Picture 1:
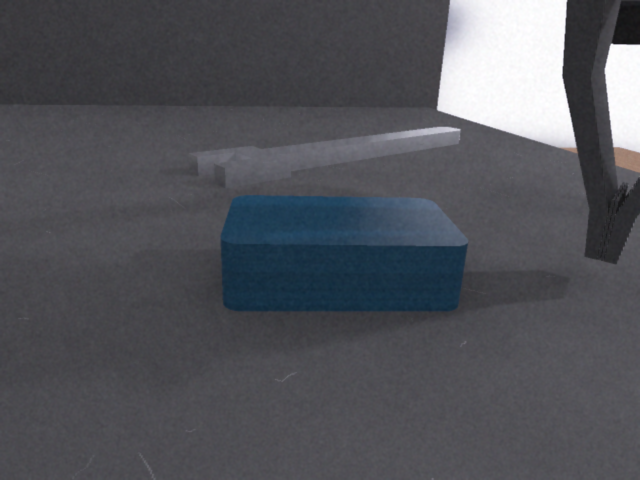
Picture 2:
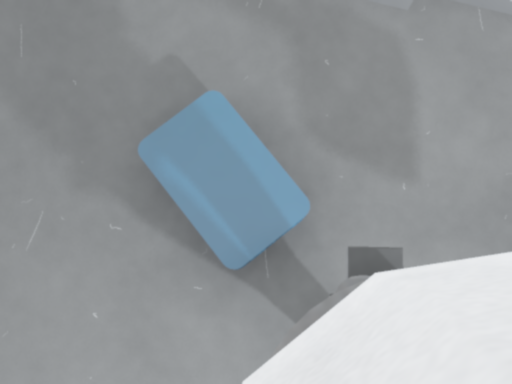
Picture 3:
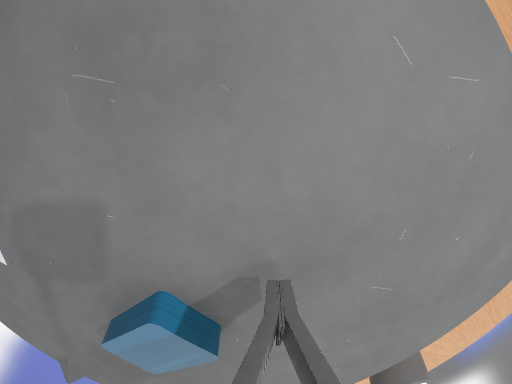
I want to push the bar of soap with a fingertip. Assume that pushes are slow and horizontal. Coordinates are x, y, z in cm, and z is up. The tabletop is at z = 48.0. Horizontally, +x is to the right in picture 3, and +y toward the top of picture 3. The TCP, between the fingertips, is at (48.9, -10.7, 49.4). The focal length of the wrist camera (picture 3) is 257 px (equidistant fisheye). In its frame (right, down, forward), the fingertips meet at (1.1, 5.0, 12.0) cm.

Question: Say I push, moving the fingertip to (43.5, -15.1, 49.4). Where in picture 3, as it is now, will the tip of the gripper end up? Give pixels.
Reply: (186, 331)

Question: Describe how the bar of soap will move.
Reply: It slides along with almost no turn.

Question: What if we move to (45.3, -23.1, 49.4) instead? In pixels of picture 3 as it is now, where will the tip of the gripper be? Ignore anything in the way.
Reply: (226, 376)
